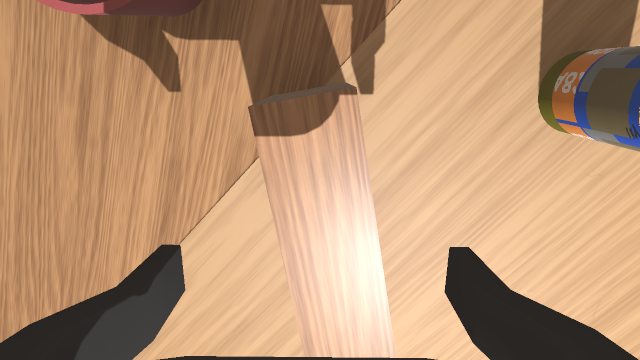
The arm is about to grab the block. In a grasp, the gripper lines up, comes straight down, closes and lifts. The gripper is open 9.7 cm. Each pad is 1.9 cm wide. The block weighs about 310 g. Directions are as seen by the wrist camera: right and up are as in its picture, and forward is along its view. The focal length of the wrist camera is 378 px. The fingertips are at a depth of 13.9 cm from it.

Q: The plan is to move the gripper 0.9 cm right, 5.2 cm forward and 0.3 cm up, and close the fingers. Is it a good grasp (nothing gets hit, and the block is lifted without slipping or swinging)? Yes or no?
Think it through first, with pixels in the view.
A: Open fingertips: [238, 238] and [429, 239]
Their height above the table: 6.7 cm
Way in: clear.
The fingers overlap it by 0.9 cm from their tips.
Width at the pads: 5.1 cm
Once gripped, the pads press on it about 10° from head-on.
Weight: about 310 g
Center of mass: [328, 216], 0.2 cm horizontally from the middle of where it's gripped
The pads can hold that.
Answer: Yes
